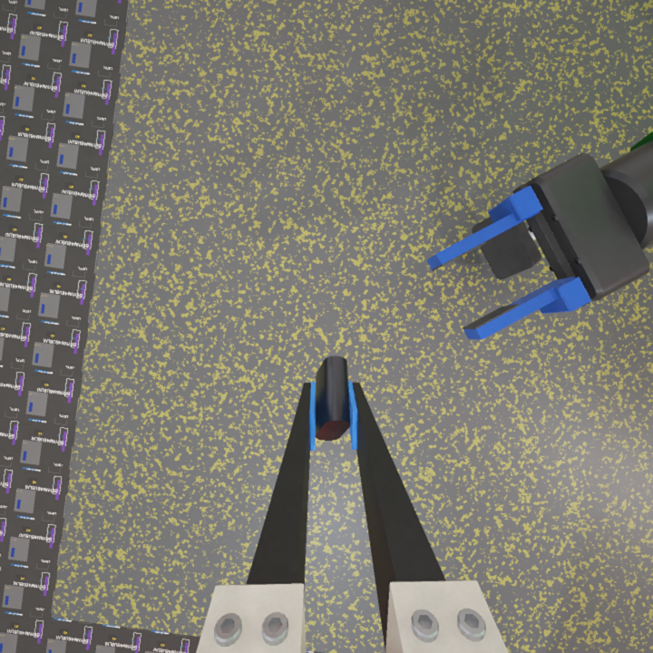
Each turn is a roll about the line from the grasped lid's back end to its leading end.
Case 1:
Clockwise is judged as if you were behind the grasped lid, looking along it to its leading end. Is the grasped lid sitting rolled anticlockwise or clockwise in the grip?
Clockwise
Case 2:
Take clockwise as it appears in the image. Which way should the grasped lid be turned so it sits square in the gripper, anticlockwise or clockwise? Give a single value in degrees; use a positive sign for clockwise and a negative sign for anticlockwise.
-17
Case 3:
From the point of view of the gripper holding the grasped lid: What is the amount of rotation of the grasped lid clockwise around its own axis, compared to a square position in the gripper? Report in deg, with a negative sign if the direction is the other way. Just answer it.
17
